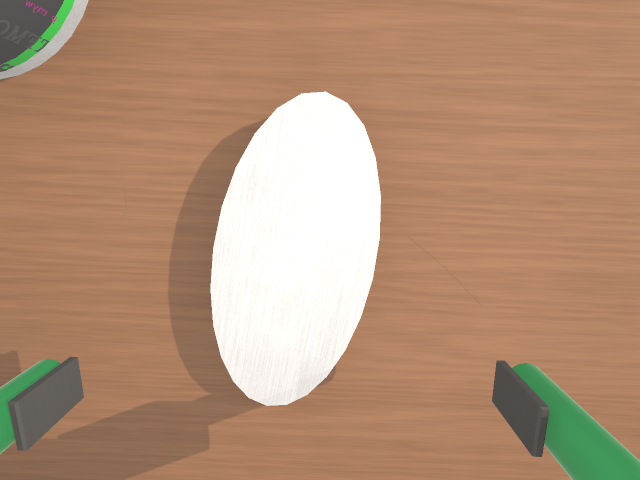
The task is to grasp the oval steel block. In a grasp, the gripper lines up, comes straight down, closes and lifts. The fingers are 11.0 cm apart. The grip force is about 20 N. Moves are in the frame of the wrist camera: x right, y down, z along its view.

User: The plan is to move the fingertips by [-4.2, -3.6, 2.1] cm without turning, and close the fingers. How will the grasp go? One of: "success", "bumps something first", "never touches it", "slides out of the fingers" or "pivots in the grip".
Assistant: bumps something first

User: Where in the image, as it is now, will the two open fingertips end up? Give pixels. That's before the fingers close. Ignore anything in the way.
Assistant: [1, 241] and [332, 242]

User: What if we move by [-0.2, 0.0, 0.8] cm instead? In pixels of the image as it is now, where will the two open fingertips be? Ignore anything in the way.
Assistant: [93, 366] and [472, 369]

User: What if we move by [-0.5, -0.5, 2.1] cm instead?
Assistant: [112, 336] and [446, 338]

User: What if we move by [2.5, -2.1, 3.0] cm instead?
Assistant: [210, 283] and [519, 285]

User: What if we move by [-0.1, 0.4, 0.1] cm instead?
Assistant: [81, 390] and [489, 394]

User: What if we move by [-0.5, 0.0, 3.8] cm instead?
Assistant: [139, 336] and [429, 338]

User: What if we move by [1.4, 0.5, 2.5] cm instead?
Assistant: [175, 360] and [496, 363]
